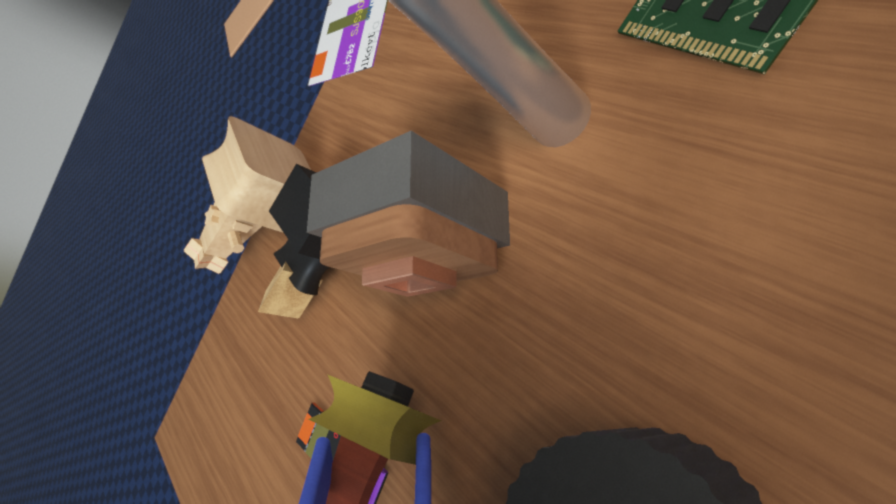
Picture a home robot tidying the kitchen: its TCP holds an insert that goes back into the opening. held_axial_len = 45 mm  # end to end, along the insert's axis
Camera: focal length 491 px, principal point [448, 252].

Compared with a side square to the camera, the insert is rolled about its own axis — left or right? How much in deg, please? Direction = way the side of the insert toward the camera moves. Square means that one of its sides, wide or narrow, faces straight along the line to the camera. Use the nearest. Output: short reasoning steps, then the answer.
Across its tip, its midline runs from [377, 374] to [406, 385]
Square to the camera, that would run from [374, 373] to [408, 386]
So it's rolled about 34° left
So: left, 34°
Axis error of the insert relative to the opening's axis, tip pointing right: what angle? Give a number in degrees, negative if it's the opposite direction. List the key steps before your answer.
Tip at [391, 380]
30 mm back along its center line: [353, 475]
If it were straight, that would be at [388, 482]
The difference has a component of 35.8 px left
At about 3.32 px/mm, that's 35.8 / 3.32 = 10.8 mm
Its rear end leans asin(10.8 / 30) = 21° that way, so its tip points right
So: 21
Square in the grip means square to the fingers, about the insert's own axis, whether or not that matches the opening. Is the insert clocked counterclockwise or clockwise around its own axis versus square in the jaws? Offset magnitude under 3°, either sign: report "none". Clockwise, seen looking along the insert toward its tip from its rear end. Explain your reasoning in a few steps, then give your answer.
Across its tip, its midline runs from [377, 374] to [406, 385]
Square in the fingers, that would run from [374, 373] to [408, 386]
So it's rolled about 28° counterclockwise
So: counterclockwise
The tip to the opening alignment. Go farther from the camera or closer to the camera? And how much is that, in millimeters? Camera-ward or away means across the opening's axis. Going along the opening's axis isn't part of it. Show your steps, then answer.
Tip at [391, 380], opening at [409, 286]
Gap along the axis ≈ 29.5 mm
Pushed straight in, it lands at [394, 290]
Its miss has a component of 4.5 px farther from the camera
Scale that way ≈ 0.69 px/mm
Offset = 4.5 / 0.69 = 6.5 mm
So: closer, 6.5 mm
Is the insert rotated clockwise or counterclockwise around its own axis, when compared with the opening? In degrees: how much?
clockwise, 11°
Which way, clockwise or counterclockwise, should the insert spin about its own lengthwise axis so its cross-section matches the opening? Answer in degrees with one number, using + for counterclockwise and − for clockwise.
11
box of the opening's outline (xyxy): [382, 279, 436, 292]
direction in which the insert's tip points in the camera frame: [0.36, -0.88, 0.31]
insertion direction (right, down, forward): [0.00, -0.95, 0.31]
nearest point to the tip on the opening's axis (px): [407, 379]
